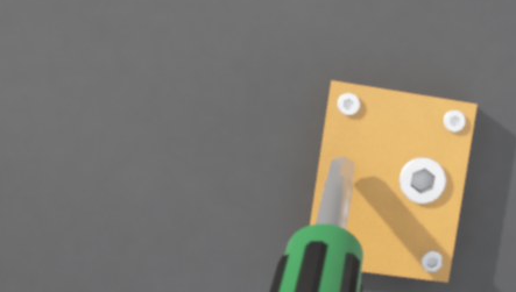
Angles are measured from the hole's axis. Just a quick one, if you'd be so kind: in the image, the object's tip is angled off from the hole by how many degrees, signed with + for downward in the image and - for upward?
-25°
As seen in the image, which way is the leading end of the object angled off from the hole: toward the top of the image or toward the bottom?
top
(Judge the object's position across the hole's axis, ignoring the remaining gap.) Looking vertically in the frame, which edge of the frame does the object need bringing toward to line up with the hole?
The bottom edge
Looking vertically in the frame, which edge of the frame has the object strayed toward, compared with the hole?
The top edge
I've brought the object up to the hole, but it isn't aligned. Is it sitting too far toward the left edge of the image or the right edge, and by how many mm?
The left edge, 21.1 mm
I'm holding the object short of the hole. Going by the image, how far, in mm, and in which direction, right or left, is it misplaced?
21.1 mm, left
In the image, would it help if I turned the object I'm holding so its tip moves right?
No
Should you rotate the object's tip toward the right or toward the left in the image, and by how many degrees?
Toward the left, 3°
